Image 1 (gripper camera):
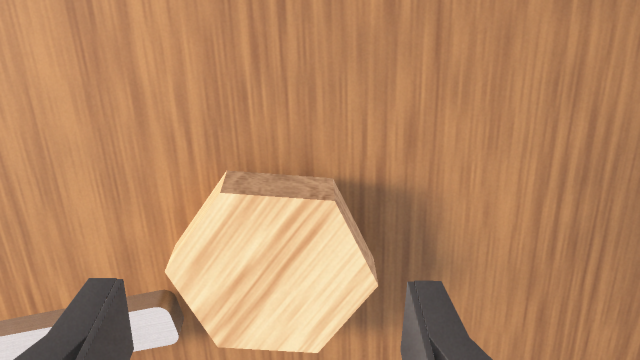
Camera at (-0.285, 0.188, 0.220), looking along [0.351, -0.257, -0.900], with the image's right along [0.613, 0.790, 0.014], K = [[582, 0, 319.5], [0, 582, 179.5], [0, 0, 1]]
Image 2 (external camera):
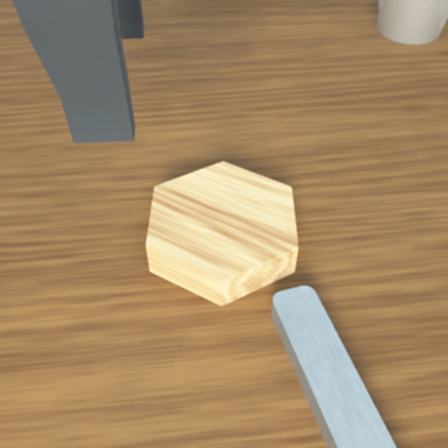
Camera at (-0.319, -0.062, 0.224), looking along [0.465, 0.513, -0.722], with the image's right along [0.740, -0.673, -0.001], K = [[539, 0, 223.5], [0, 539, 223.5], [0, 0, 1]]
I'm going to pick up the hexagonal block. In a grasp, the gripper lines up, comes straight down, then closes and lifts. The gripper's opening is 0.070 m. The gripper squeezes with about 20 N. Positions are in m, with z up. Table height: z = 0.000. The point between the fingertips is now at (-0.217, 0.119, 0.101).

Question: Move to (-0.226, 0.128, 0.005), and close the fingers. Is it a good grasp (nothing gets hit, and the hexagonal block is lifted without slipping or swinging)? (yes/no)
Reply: no
